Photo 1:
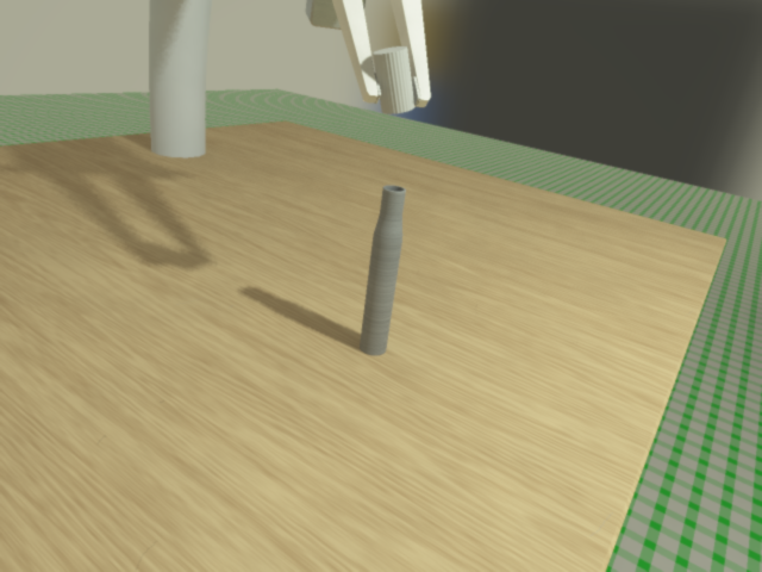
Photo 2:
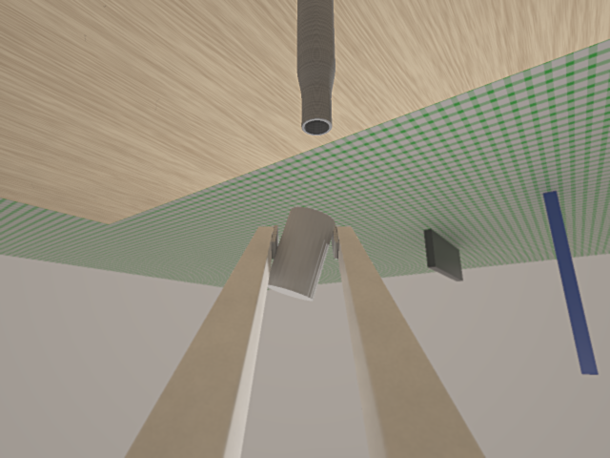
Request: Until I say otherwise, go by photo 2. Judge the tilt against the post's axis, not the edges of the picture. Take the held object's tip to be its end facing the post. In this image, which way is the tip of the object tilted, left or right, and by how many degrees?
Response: Right, 17.0 degrees
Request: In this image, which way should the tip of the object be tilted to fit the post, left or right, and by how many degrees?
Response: Left, 17.0 degrees
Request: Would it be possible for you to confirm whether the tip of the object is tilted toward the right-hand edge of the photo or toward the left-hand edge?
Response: It is tilted toward the right-hand edge.
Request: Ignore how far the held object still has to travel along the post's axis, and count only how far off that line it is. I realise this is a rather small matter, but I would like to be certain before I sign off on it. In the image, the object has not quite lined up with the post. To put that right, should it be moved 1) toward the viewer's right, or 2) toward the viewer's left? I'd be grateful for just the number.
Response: 1
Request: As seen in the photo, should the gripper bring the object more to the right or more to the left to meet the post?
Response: It should bring it more to the right.
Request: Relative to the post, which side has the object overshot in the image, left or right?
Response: Left
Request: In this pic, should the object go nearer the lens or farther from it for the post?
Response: Farther
